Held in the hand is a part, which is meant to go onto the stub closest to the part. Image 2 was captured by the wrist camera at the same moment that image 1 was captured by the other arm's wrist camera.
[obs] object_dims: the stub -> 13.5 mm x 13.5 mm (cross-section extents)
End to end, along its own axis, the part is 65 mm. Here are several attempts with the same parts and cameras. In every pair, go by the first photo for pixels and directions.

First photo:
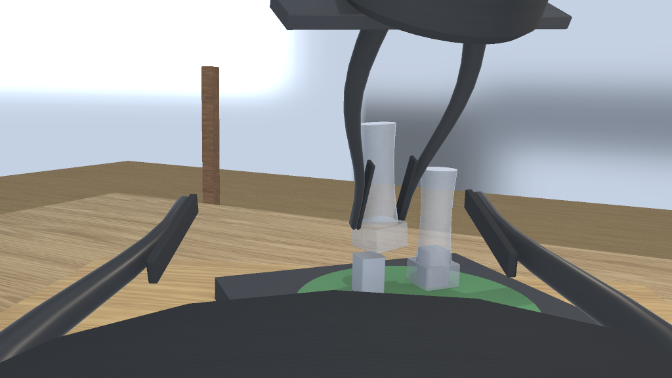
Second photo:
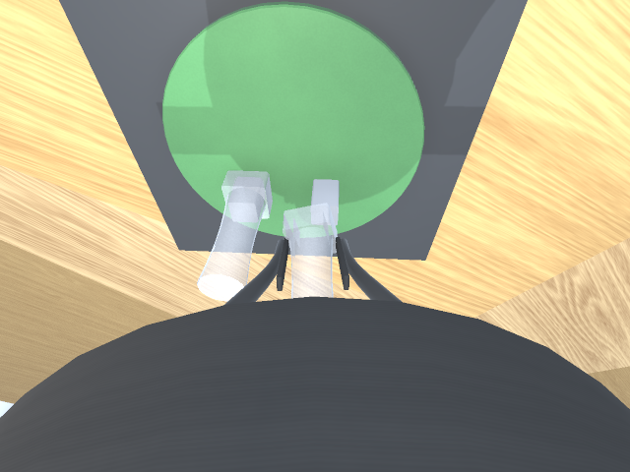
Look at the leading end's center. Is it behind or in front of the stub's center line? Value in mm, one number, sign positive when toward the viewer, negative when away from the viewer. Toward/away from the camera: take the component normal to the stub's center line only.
-3.2

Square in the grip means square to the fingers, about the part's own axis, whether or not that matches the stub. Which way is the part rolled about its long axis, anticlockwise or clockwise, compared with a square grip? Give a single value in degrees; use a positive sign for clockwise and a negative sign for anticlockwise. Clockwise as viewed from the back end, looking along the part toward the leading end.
-13.7

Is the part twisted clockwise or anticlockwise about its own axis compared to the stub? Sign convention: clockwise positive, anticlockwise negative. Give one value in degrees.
-13.7

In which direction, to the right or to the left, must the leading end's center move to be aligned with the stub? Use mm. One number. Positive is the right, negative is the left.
-5.4
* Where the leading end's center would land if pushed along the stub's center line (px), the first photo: (379,253)
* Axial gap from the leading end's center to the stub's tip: 4.5 mm

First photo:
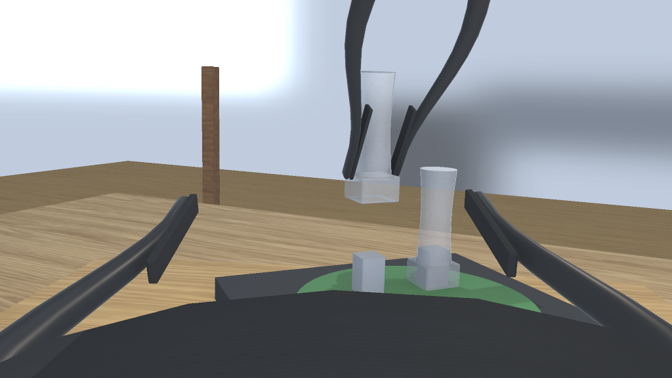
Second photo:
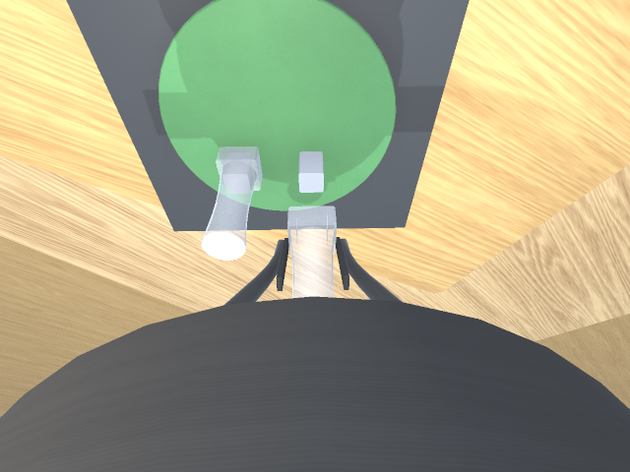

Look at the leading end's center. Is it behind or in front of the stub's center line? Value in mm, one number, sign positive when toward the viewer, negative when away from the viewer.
0.0

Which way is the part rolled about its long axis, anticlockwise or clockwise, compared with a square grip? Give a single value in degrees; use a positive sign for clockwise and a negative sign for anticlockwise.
0.0

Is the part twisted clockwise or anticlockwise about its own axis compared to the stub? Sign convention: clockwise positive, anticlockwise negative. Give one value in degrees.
0.0

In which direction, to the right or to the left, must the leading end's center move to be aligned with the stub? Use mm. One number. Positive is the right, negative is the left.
0.0
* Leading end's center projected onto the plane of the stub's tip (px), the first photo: (369,254)
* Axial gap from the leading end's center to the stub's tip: 30.0 mm

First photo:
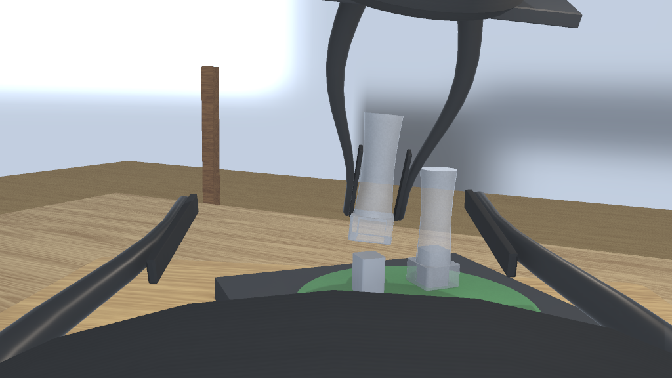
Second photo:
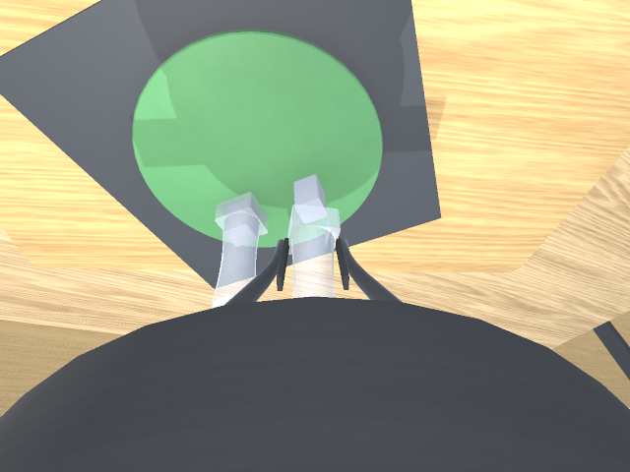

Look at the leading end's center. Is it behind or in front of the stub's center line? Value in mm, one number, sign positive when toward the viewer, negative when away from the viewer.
1.5

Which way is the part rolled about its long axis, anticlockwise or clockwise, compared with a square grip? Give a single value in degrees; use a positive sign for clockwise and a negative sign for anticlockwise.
10.1

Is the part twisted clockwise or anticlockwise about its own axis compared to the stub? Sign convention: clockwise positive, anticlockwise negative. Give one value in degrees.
30.5

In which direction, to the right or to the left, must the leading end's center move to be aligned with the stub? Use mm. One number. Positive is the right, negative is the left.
-0.5
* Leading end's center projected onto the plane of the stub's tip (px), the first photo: (369,255)
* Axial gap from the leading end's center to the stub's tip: 9.4 mm

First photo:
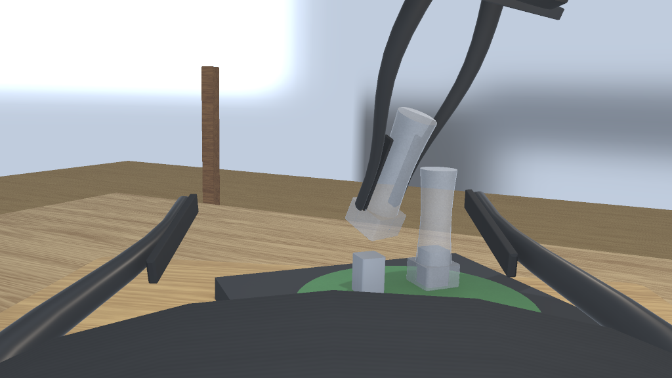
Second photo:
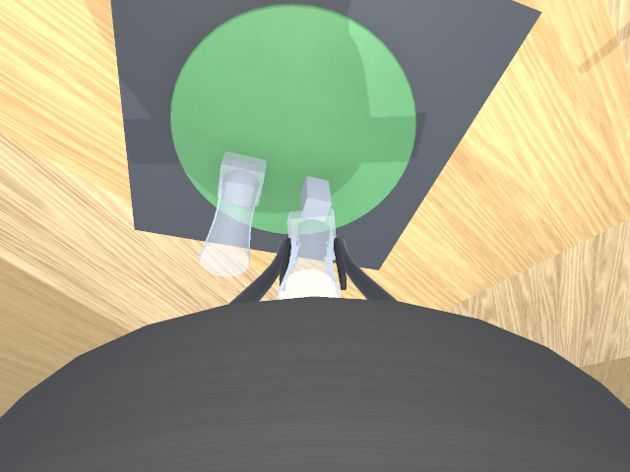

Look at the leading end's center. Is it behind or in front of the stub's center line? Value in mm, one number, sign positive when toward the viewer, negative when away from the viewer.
-2.5

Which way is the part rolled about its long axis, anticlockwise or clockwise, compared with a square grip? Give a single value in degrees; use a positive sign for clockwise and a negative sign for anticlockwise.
-4.5

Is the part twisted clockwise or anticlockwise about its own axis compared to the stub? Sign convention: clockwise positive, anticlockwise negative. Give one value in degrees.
-21.0

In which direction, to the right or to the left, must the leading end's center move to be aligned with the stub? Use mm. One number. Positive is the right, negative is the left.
-0.6
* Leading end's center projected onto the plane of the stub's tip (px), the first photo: (370,253)
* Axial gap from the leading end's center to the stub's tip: 14.6 mm
